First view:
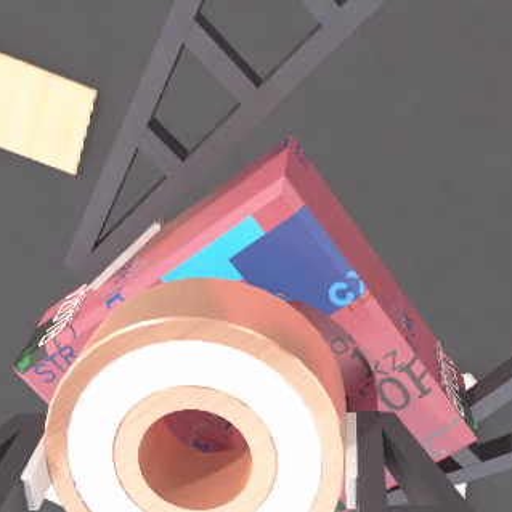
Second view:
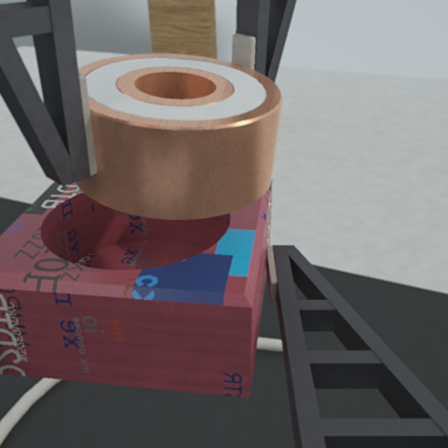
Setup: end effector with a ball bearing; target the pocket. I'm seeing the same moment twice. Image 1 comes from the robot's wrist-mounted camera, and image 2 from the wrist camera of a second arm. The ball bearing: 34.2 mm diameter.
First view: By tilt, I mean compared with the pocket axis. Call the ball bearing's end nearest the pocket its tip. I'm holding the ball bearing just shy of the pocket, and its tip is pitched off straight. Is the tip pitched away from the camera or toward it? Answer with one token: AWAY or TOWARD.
AWAY
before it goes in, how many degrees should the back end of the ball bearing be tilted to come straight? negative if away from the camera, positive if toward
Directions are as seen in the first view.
-6.0°
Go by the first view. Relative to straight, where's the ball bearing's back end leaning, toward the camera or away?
It's leaning toward the camera.
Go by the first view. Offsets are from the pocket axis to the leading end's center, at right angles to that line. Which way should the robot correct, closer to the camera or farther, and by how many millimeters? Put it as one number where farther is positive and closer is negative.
+5 mm
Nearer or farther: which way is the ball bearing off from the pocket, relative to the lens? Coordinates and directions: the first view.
Nearer
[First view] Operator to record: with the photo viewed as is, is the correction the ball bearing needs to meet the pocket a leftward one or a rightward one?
Rightward
